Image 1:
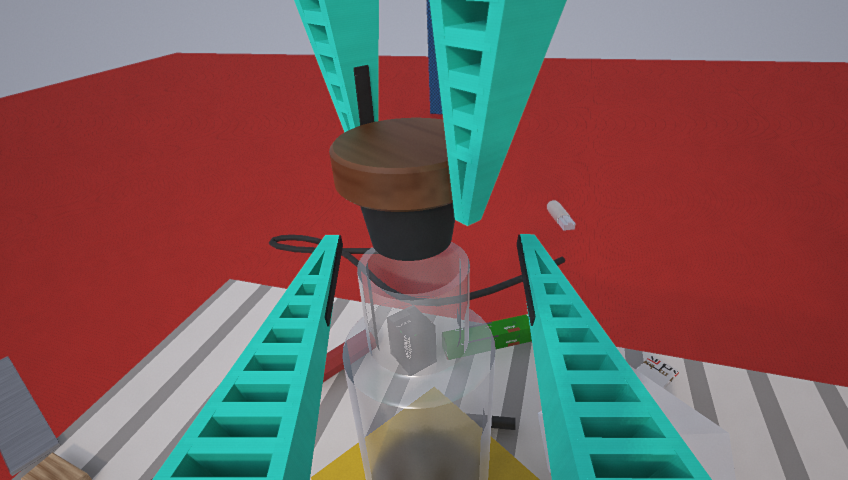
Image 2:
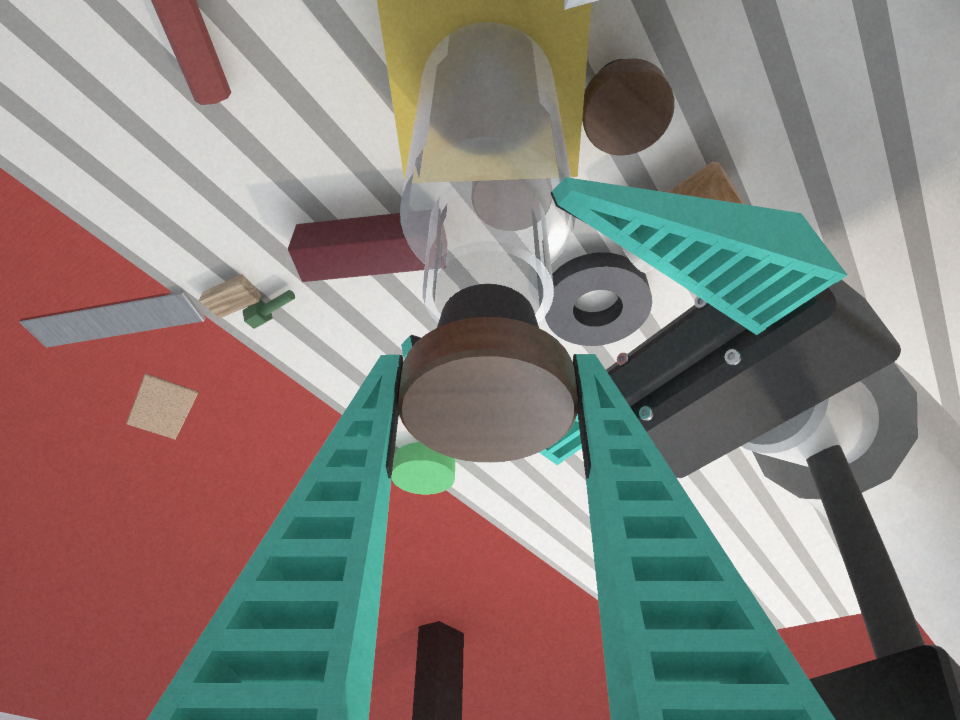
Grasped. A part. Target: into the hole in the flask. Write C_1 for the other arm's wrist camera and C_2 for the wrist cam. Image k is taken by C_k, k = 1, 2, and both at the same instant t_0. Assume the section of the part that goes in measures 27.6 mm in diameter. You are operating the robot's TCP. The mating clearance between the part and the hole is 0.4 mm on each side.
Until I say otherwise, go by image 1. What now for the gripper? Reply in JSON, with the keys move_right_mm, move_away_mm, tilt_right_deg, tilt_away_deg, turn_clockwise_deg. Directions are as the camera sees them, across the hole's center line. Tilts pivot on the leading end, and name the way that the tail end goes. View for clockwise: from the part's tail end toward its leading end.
{"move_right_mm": 0.0, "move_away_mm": 0.0, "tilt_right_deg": 0, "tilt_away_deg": 0, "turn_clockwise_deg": 0}
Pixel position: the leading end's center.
x=411, y=238
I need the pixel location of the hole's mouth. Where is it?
x=413, y=264
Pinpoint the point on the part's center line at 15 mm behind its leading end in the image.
x=408, y=191
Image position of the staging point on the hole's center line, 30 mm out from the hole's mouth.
x=407, y=171
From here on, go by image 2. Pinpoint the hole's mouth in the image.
x=487, y=295
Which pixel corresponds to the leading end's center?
x=488, y=319
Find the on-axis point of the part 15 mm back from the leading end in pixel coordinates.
x=488, y=364
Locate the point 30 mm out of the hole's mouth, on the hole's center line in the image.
x=488, y=384
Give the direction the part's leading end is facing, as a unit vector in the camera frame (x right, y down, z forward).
[0.01, -0.73, 0.68]
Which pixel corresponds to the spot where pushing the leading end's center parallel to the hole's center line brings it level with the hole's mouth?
x=488, y=295
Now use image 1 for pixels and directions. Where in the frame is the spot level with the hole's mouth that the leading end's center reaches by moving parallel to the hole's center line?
x=413, y=264
